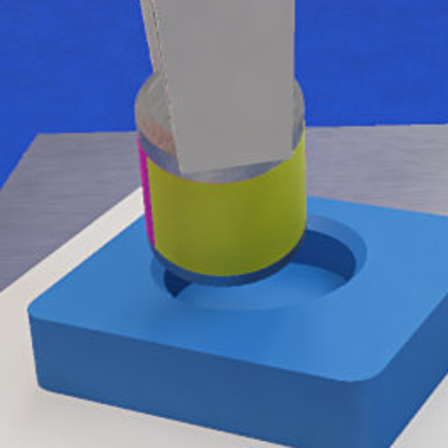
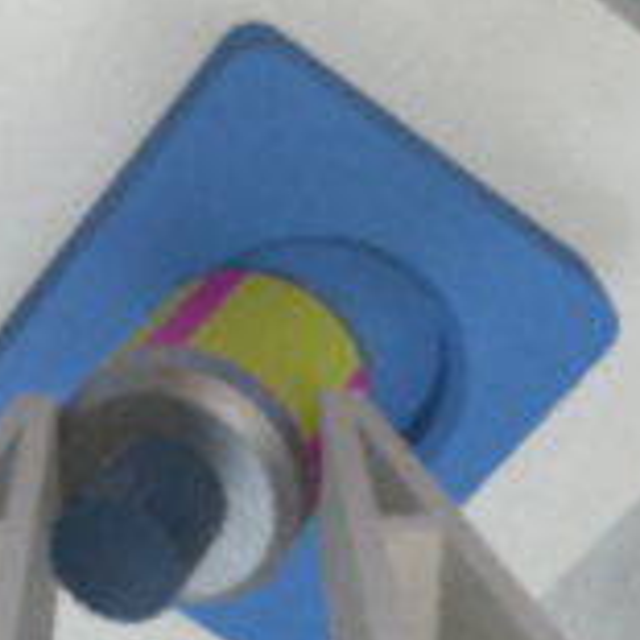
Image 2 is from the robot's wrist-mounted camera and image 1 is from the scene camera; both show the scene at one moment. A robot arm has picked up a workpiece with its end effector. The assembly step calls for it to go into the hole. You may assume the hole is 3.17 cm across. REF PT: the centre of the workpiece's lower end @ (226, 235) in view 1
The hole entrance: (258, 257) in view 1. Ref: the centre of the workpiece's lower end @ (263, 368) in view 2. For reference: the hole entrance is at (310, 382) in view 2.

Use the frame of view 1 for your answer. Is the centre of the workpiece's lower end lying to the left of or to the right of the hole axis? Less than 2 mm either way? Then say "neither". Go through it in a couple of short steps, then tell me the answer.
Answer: Leading end at (226, 235), hole at (258, 257)
Gap along the axis ≈ 7.5 mm
Pushed straight in, it lands at (231, 278)
Its miss has a component of 29.1 px to the left
Scale that way ≈ 6.17 px/mm
Offset = 29.1 / 6.17 = 4.7 mm
Answer: left
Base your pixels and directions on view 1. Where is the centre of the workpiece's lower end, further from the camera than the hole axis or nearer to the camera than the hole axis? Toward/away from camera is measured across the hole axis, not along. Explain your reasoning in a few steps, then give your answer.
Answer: View 1: leading end at (226, 235), hole at (258, 257)
View 2: leading end at (263, 368), hole at (310, 382)
Let g be the gap along the axis, d the offset away from view 1's camera, and s the offset to the right in view 1
s ≈ -4.7 mm
In view 1 it looks 3.9 mm out along the axis: 0.9 g + 0.44 d = 3.9
In view 2 it looks -4.8 mm across the axis (right is positive): 0.96 d - 0.28 s = -4.8
Solving: g = 7.4 mm, d = -6.4 mm
Answer: nearer
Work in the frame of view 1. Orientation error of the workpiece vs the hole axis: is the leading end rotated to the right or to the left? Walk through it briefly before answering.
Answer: Leading end at (226, 235)
10 mm back along its center line: (224, 190)
If it were straight, that would be at (221, 177)
The difference has a component of 2.1 px to the right
At about 6.39 px/mm, that's 2.1 / 6.39 = 0.3 mm
Its rear end leans asin(0.3 / 10) = 2° that way, so its leading end points to the left
Answer: left
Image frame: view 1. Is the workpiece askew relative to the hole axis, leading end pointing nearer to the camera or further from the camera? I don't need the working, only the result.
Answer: further
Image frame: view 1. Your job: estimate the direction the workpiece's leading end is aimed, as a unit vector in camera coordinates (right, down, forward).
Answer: [0.05, 0.81, 0.58]
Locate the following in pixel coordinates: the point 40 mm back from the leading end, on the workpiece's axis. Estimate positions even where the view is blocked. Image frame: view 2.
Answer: (122, 550)
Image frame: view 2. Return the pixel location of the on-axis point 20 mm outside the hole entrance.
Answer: (325, 467)
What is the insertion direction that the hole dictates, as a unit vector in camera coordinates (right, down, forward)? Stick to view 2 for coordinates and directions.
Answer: [0.01, -0.42, 0.91]
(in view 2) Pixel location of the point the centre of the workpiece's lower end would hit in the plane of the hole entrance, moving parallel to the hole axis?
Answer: (260, 339)
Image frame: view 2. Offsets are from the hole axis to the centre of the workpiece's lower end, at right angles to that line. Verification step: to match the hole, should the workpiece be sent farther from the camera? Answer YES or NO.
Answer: YES
